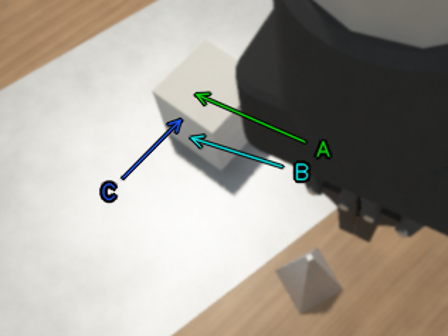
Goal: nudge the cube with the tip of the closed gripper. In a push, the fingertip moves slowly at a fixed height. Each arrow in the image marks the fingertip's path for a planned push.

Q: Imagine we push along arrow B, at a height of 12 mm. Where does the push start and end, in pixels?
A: From (282, 166) to (191, 138)

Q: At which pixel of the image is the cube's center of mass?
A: (213, 105)

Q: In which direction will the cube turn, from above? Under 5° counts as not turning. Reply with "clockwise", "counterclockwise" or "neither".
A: clockwise
